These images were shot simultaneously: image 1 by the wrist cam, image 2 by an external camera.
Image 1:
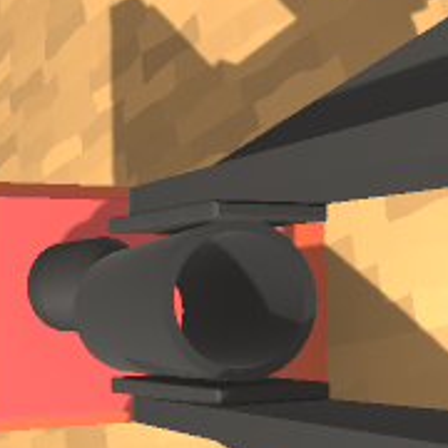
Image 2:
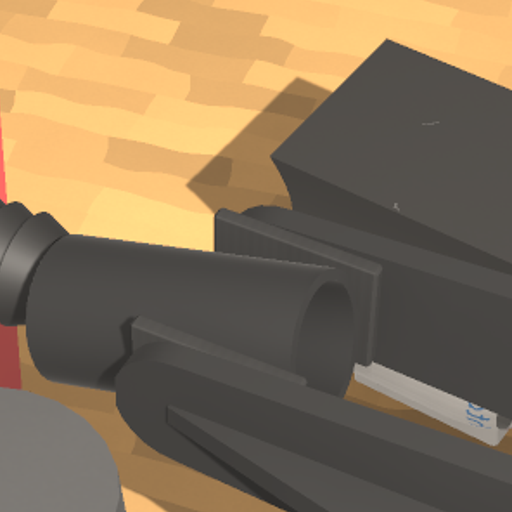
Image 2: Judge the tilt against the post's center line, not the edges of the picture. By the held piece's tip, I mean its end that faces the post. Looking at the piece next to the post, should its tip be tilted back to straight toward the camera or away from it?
Its tip should be tilted back toward the camera.
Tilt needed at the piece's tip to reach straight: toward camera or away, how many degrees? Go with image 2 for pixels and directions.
Toward, 10°
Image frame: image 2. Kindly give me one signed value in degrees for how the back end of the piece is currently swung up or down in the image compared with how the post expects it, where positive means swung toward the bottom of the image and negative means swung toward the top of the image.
-11°
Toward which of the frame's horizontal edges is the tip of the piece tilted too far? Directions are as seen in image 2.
Toward the bottom edge
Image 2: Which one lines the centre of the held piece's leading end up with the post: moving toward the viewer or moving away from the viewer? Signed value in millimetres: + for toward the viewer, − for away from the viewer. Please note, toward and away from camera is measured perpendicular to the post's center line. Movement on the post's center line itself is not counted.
-4
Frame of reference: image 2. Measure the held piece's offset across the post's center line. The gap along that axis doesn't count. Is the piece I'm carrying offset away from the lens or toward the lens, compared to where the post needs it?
It's offset toward the lens.
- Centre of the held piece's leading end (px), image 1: (132, 310)
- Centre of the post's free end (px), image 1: (119, 284)
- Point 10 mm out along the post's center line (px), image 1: (153, 282)
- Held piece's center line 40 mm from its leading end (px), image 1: (238, 299)
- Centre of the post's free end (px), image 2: (53, 279)
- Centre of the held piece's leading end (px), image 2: (66, 308)
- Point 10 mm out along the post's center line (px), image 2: (114, 302)
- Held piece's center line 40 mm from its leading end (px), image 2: (322, 346)
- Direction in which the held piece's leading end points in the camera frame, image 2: [-0.91, -0.12, 0.40]
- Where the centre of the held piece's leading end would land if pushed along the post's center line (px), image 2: (35, 296)
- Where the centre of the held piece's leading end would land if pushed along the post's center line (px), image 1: (116, 311)
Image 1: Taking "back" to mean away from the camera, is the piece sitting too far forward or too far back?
too far forward
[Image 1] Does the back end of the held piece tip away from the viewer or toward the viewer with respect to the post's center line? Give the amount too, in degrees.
Toward, 14°
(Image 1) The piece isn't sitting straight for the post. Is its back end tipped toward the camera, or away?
Toward
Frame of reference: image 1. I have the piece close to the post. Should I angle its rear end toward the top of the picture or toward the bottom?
Bottom
